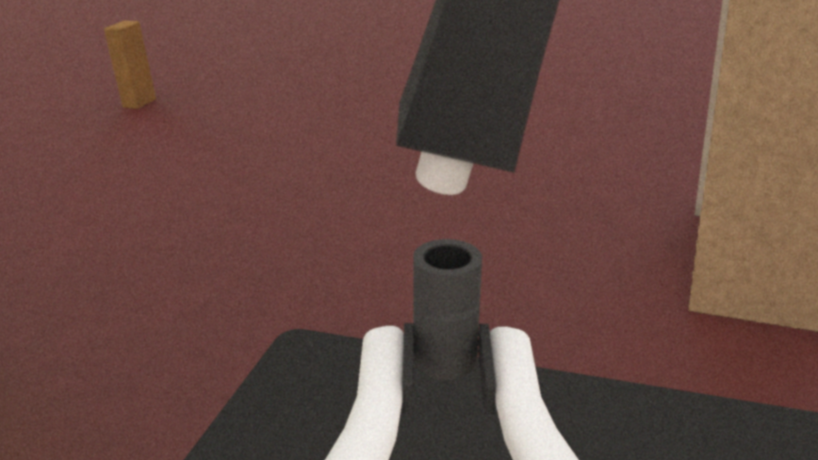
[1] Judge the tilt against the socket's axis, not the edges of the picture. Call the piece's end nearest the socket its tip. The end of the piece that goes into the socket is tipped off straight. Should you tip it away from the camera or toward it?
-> toward
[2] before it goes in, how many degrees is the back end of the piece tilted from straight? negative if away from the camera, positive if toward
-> +2°
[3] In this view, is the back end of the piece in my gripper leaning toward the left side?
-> No
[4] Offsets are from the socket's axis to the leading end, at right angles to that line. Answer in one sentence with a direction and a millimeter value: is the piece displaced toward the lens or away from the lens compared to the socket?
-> It is displaced 21 mm toward the lens.
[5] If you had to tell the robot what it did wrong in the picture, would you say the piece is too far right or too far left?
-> I'd say it's too far left.
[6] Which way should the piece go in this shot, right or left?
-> It should go right.
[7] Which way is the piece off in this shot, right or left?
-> It's off to the left.
